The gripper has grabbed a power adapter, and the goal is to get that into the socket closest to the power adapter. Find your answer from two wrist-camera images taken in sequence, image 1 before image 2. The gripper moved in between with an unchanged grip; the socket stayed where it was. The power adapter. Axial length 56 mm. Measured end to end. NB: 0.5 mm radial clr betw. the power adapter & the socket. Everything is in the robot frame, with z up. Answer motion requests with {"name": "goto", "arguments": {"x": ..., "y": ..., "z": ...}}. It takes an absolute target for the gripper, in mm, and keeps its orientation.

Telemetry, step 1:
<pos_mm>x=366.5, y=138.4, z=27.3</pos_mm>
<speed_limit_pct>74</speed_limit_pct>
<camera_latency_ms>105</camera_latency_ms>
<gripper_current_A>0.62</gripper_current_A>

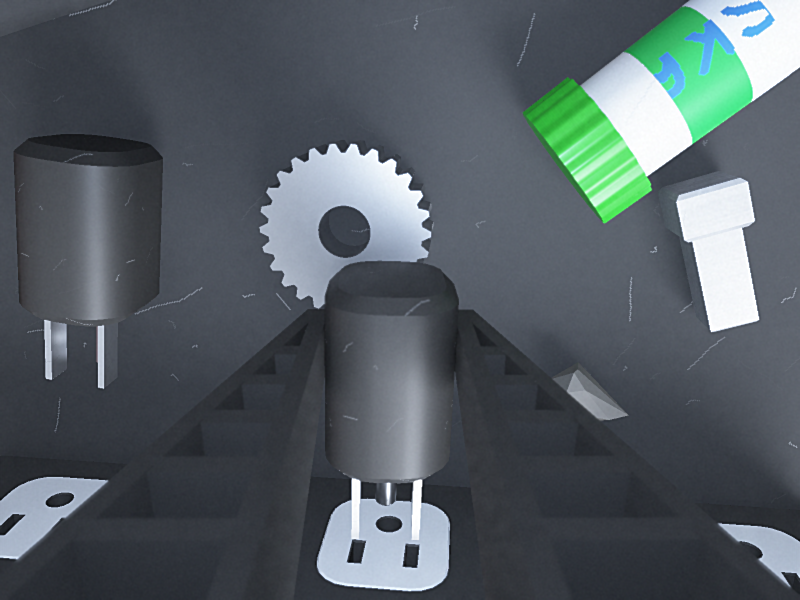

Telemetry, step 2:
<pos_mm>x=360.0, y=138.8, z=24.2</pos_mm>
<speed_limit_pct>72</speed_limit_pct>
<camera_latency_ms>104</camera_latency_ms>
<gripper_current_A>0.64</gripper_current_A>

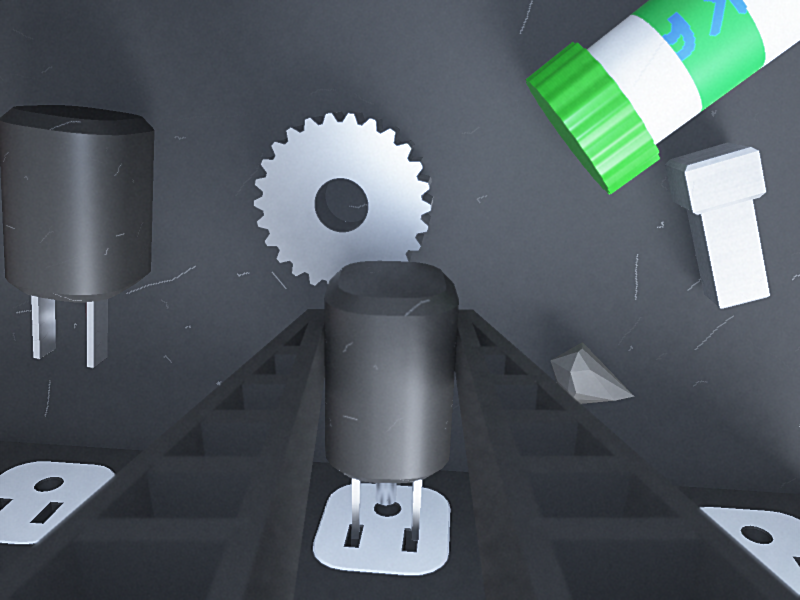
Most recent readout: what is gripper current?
0.64 A

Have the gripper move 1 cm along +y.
{"name": "goto", "arguments": {"x": 360.0, "y": 148.8, "z": 24.2}}

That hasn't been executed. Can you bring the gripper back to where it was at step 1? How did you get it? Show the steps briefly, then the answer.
Now at x=360.0, y=138.8, z=24.2
Move by x=6.5, y=-0.4, z=3.1
x: 360.0 + 6.5 = 366.5
y: 138.8 - 0.4 = 138.4
z: 24.2 + 3.1 = 27.3
Answer: {"name": "goto", "arguments": {"x": 366.5, "y": 138.4, "z": 27.3}}
